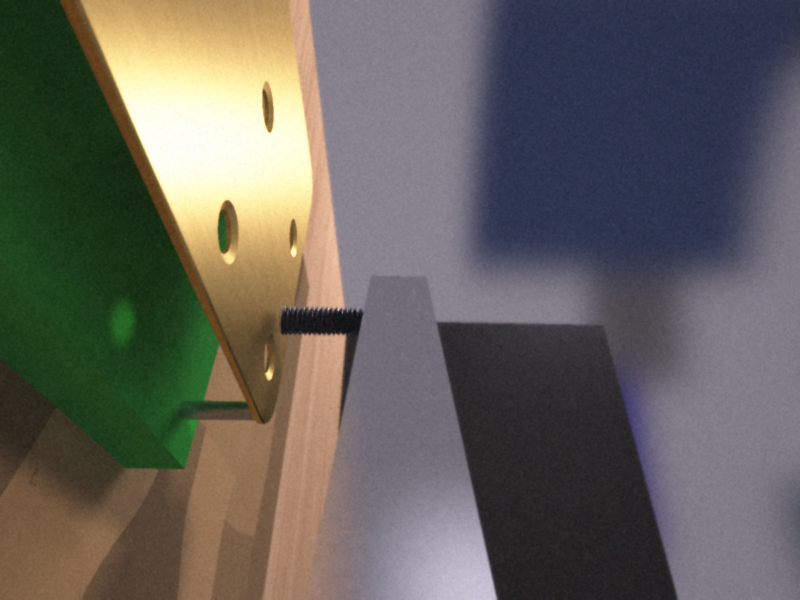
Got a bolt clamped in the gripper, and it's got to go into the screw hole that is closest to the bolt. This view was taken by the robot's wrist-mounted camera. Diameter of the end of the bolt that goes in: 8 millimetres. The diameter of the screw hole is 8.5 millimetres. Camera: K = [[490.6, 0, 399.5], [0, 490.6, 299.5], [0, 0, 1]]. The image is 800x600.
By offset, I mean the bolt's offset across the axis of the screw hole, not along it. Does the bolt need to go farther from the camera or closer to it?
Closer to the camera, by 2.2 mm.
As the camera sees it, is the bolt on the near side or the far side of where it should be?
the far side
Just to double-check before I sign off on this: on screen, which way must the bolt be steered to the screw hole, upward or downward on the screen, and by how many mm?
Downward, 9.6 mm
